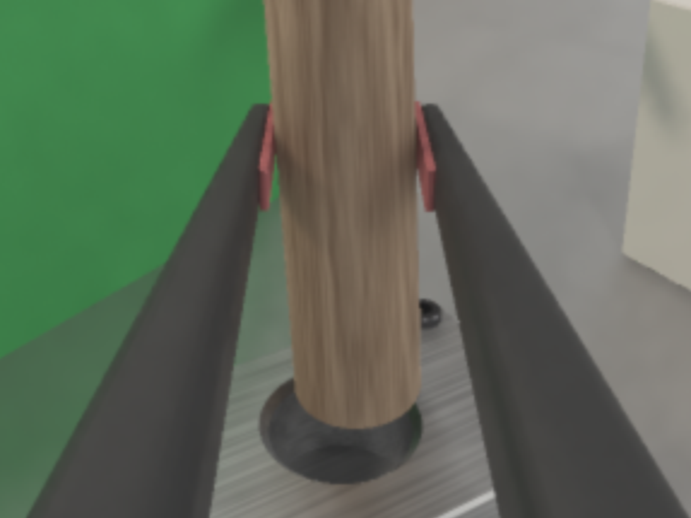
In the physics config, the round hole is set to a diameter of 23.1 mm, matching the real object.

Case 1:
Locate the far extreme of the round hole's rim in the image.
(341, 372)

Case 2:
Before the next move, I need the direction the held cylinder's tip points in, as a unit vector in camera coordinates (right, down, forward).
[0.05, 0.94, 0.34]

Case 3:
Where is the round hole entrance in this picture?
(340, 420)

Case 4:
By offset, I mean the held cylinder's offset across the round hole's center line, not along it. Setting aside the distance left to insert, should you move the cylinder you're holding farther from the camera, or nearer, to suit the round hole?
Nearer

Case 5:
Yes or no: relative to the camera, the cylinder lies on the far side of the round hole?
Yes

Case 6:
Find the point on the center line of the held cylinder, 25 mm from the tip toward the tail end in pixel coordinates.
(351, 252)

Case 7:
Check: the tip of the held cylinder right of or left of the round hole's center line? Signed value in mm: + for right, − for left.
2.7

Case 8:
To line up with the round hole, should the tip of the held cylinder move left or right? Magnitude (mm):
Left, 2.7 mm

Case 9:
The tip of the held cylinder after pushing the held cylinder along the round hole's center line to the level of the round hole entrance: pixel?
(357, 390)

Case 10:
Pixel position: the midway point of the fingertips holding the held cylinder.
(345, 118)

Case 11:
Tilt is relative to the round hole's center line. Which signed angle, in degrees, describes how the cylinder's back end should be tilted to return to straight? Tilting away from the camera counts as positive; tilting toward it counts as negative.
+3°

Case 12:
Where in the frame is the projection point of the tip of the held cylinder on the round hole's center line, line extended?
(340, 410)

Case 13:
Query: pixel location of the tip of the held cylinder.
(357, 380)

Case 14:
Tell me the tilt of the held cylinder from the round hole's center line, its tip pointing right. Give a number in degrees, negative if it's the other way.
3

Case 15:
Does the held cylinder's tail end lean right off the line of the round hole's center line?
No
